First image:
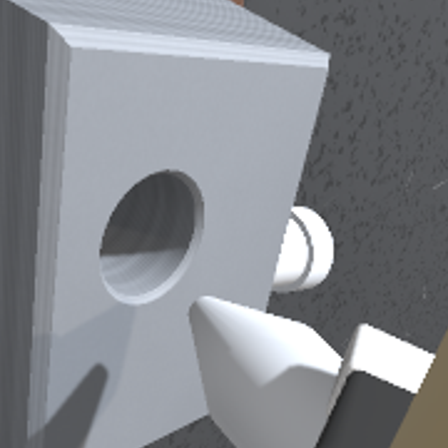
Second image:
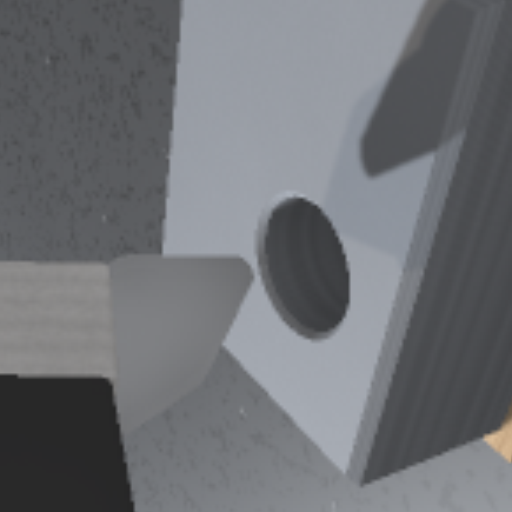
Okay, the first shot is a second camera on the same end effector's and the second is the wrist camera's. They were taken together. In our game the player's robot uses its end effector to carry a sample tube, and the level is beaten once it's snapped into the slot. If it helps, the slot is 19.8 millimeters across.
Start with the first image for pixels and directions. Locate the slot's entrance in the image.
(155, 240)

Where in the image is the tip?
(202, 309)

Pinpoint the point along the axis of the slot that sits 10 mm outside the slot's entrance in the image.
(206, 271)

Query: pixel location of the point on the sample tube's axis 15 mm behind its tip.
(257, 369)

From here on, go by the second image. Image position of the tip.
(239, 272)

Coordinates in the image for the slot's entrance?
(300, 267)

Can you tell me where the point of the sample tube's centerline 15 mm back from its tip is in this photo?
(164, 318)

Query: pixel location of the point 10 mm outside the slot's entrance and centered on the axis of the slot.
(240, 286)

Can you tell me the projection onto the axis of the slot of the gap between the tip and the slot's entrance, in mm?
12.3

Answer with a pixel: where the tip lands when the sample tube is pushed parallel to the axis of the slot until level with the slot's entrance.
(315, 248)

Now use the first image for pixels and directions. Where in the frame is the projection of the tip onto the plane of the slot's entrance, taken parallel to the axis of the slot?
(140, 270)

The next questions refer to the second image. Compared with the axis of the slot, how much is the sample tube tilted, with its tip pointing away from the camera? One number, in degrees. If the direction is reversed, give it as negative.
+15

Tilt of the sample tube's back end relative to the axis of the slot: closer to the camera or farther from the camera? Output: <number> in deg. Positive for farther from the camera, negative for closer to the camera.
-15

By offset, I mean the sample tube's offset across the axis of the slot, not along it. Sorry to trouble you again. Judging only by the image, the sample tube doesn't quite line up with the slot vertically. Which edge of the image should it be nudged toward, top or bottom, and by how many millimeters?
Bottom, 1.9 mm

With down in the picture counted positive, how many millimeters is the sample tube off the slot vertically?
-1.9 mm

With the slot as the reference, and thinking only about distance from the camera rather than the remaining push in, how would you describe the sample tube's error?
Closer to the camera than the target

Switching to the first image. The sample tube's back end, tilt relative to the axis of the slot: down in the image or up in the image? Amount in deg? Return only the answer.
11° down

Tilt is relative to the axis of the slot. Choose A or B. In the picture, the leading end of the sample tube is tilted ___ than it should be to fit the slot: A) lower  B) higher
B
